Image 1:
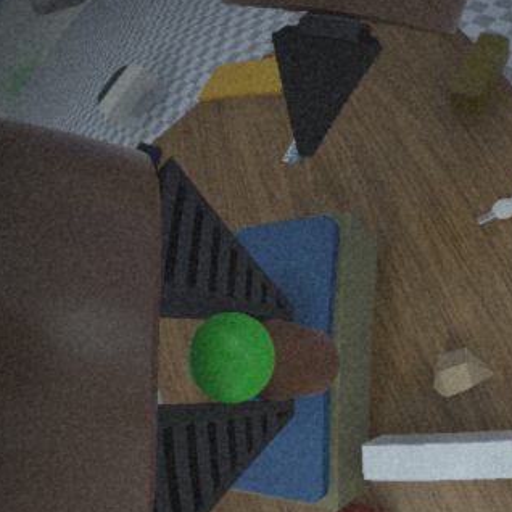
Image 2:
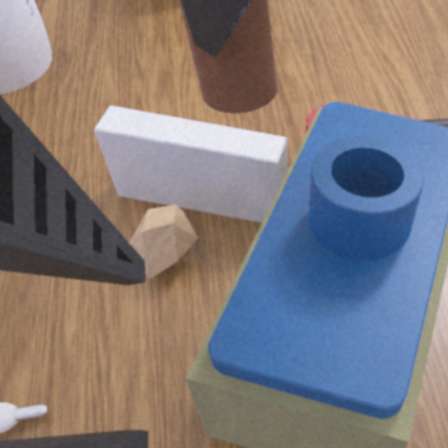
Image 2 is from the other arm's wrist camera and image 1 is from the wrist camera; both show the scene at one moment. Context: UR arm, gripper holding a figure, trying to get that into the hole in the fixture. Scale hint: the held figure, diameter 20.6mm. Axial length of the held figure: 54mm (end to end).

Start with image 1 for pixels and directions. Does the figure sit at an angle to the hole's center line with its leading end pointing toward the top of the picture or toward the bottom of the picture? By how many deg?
1 deg up

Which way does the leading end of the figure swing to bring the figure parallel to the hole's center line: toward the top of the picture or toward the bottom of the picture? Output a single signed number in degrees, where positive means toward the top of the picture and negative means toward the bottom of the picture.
-1

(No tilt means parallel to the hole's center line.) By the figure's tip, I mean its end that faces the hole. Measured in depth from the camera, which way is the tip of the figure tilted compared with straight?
Away from the camera

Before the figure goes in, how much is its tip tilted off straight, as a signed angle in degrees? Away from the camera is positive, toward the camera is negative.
+6°

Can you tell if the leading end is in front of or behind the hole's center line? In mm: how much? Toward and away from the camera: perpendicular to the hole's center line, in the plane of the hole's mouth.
38.1 mm in front

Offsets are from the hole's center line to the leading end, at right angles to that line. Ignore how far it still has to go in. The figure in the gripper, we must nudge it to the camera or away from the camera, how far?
Away from the camera, 38.1 mm.
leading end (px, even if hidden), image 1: (309, 362)
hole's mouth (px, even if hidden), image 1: (239, 357)
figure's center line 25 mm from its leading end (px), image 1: (273, 360)
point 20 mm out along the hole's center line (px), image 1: (205, 353)
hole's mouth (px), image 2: (367, 171)
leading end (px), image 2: (240, 93)
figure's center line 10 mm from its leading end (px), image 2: (233, 53)
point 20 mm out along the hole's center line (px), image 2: (377, 105)
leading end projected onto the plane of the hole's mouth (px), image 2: (244, 136)
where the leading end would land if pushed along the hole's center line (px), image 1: (327, 364)

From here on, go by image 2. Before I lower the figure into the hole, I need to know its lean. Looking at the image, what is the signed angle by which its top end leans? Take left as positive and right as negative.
6°
